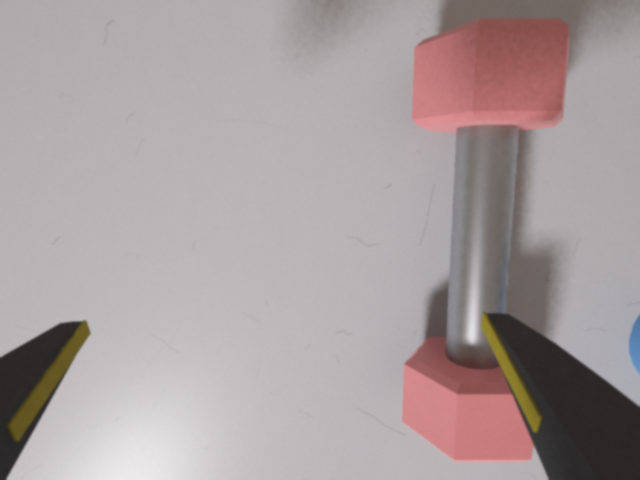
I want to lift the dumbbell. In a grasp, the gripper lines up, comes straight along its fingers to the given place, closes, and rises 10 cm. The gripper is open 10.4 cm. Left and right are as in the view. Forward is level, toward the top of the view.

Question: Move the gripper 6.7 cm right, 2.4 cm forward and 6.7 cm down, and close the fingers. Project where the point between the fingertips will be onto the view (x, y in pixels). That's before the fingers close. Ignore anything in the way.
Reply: (459, 210)

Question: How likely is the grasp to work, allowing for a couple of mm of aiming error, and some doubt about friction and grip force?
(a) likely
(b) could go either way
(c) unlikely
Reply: b

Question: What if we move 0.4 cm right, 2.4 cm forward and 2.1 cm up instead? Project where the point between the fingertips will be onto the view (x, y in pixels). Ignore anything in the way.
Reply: (296, 249)

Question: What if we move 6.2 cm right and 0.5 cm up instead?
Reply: (527, 328)

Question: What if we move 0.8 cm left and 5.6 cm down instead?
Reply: (274, 273)
